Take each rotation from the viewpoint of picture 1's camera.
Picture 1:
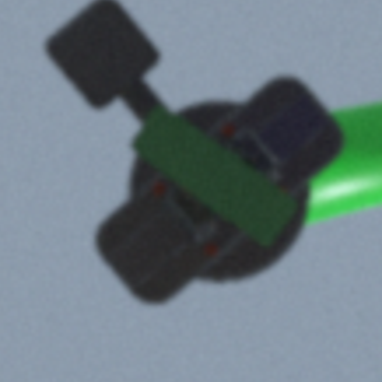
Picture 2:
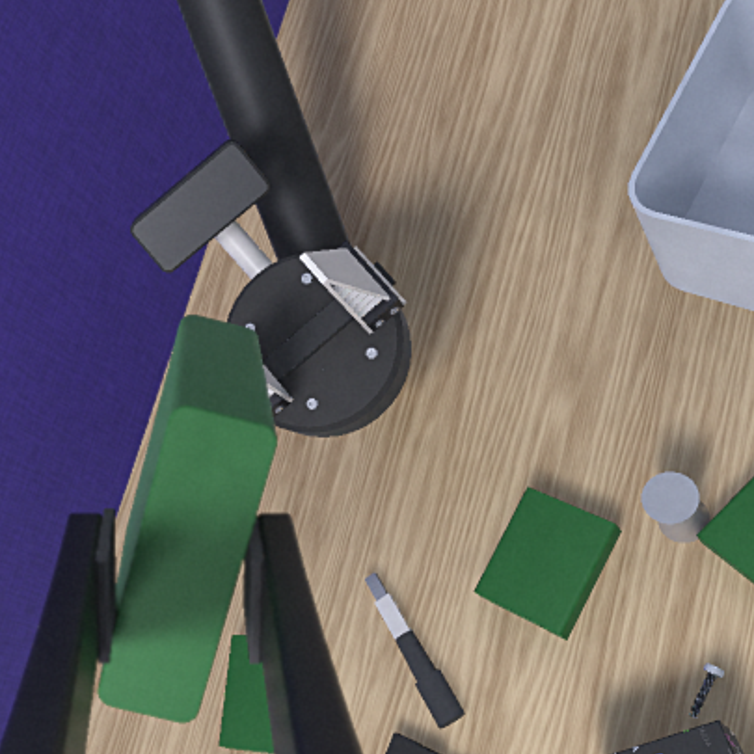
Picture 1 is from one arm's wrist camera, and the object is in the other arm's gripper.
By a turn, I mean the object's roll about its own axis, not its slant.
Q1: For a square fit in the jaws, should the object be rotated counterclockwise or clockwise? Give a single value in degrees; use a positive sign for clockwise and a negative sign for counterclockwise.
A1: 14

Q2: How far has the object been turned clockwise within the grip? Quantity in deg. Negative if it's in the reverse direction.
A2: -14
